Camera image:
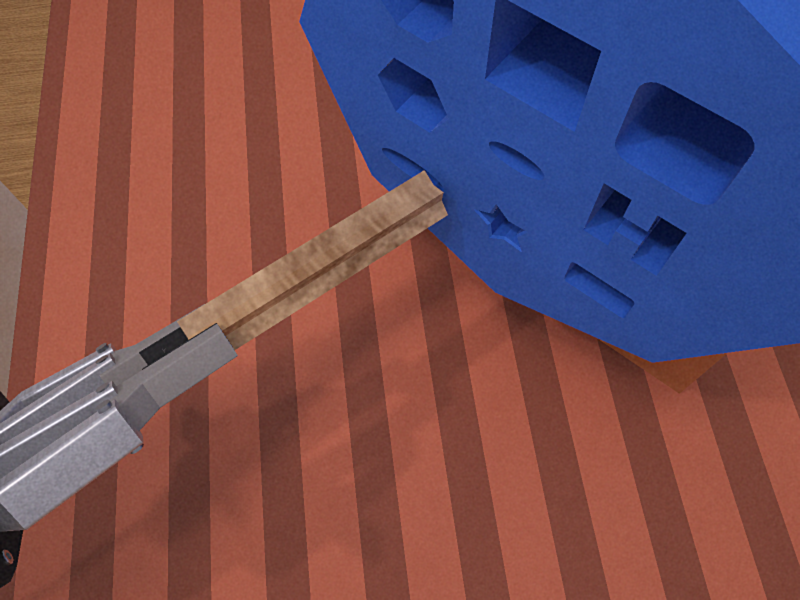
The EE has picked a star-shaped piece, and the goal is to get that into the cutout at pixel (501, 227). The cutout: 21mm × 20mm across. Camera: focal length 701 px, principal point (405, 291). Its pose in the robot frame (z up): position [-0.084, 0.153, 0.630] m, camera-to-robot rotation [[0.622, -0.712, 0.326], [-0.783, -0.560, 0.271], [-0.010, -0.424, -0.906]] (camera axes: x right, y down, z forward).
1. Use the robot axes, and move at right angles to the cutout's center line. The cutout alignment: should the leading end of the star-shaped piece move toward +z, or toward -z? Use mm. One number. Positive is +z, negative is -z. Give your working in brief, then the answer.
Move to the right ≈ 27.5 mm, along [0.00, -0.95, -0.30]
Move away from the viewer ≈ -9.3 mm, along [0.00, 0.30, -0.95]
z: 27.5 × -0.3 + -9.3 × -0.95 = 0.6 mm
Answer: +0.6

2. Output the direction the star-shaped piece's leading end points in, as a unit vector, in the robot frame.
[0.96, -0.28, 0.01]

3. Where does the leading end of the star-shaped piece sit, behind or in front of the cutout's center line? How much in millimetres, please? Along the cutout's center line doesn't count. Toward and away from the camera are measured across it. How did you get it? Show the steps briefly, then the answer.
Leading end at (433, 193), cutout at (501, 227)
Gap along the axis ≈ 3.2 mm
Pushed straight in, it lands at (438, 187)
Its miss has a component of 11.8 px away from the viewer
Scale that way ≈ 1.26 px/mm
Offset = 11.8 / 1.26 = 9.4 mm
Answer: 9.4 mm behind

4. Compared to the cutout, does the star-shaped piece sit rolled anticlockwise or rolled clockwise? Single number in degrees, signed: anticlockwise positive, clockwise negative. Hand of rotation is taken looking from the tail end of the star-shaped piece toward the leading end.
+17

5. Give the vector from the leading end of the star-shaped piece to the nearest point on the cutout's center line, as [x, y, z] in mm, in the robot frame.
[0.0, -29.0, 0.7]

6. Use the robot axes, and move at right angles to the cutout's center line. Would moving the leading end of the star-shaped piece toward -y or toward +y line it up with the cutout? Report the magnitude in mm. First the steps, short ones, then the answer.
Move to the right ≈ 27.5 mm, along [0.00, -0.95, -0.30]
Move away from the viewer ≈ -9.3 mm, along [0.00, 0.30, -0.95]
y: 27.5 × -0.95 + -9.3 × 0.3 = -28.9 mm
Answer: 28.9 mm -y

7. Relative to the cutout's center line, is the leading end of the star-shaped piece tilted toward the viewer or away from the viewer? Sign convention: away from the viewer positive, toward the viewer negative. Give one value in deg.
-5

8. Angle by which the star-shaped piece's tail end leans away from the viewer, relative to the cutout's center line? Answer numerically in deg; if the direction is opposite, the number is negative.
+5
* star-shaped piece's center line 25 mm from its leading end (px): (378, 226)
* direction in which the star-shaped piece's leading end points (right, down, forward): [0.81, -0.53, 0.23]
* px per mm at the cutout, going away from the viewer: 1.3
